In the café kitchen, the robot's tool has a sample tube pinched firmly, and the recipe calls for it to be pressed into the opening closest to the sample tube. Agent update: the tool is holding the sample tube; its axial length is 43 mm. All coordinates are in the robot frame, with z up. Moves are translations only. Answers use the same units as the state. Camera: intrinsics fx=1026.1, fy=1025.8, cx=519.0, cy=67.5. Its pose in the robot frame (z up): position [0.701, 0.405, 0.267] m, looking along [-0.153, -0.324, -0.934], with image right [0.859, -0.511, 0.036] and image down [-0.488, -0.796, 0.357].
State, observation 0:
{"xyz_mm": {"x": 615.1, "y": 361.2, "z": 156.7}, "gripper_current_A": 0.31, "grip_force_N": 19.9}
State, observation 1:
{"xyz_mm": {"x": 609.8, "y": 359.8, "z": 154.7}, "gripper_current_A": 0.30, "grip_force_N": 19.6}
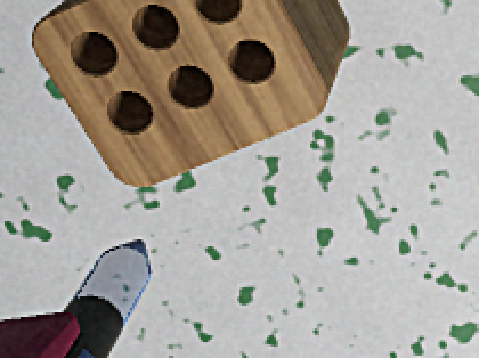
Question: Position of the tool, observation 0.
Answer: {"x": 615.1, "y": 361.2, "z": 156.7}
